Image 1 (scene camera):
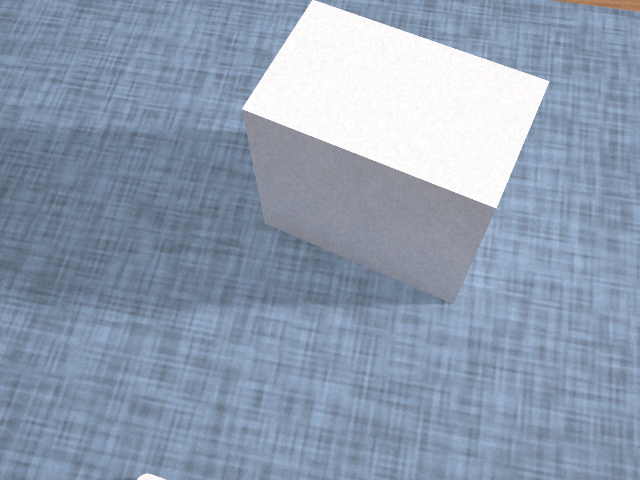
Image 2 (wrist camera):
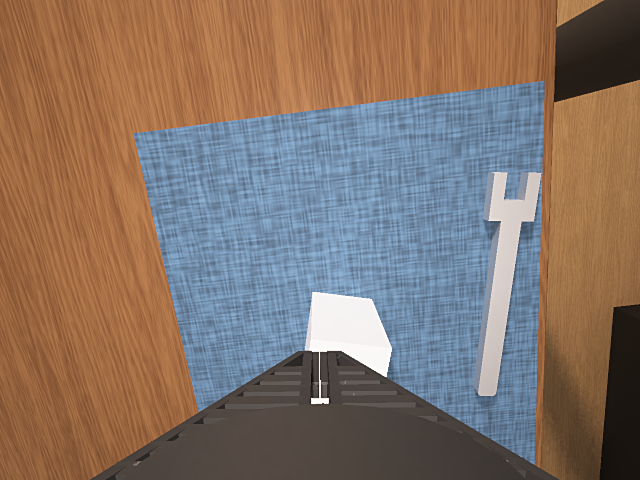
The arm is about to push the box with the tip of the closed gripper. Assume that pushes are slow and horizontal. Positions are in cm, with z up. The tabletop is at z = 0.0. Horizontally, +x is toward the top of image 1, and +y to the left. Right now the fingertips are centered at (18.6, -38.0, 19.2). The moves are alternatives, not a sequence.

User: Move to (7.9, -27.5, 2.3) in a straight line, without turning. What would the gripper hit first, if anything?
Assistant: Nothing

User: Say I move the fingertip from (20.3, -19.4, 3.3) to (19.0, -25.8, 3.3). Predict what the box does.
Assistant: It slides, and turns counterclockwise by about 10° (seen from above).

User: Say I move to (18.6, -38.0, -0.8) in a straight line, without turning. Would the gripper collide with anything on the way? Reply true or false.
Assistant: true
